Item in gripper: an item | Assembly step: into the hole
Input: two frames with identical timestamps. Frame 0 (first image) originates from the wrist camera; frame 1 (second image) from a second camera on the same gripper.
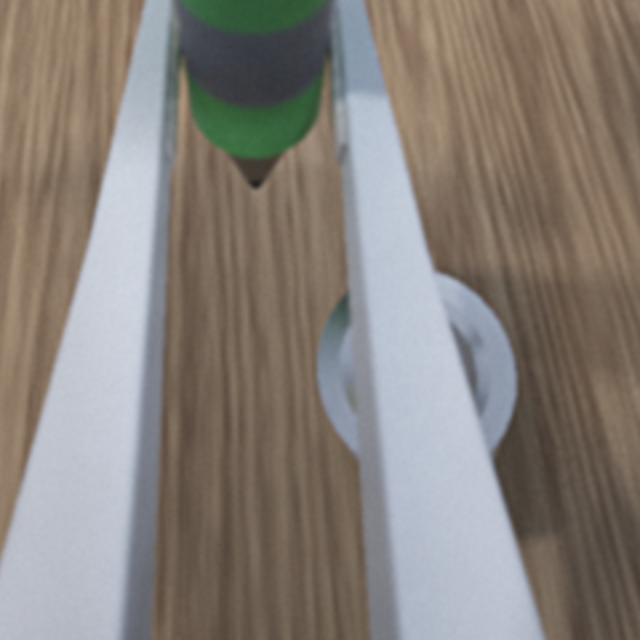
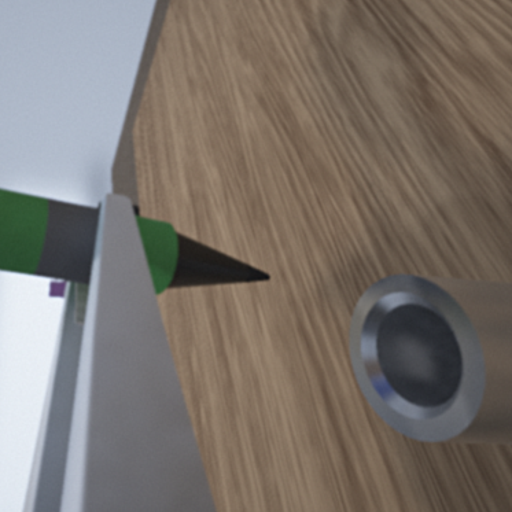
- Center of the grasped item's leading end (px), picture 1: (255, 184)
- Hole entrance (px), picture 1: (413, 367)
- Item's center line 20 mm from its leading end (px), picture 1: (255, 127)
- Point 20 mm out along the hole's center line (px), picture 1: (409, 333)
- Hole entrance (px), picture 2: (405, 353)
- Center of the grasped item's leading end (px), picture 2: (267, 277)
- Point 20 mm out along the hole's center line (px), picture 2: (299, 347)
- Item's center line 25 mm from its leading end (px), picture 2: (176, 261)
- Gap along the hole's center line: 8.7 mm
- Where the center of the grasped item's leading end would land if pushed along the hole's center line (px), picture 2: (300, 279)
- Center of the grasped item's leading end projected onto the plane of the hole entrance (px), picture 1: (265, 204)

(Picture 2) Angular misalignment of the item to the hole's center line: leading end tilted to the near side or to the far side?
Far side

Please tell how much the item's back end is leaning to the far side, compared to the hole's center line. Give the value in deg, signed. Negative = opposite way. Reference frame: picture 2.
-8.9

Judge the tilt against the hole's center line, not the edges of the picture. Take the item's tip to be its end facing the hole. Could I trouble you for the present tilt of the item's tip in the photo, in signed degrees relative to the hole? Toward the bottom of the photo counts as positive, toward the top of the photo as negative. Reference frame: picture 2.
+4.3°

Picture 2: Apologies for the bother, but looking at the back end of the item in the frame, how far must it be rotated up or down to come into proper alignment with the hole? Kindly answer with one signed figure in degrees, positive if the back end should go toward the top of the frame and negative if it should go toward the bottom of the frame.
-4.3°

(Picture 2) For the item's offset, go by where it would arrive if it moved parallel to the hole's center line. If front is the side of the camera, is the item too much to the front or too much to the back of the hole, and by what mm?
Too much to the back, 30.1 mm.

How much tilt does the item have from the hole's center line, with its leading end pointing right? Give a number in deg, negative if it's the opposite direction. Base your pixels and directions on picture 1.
-9.5

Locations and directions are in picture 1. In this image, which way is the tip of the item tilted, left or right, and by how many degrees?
Left, 9.5 degrees
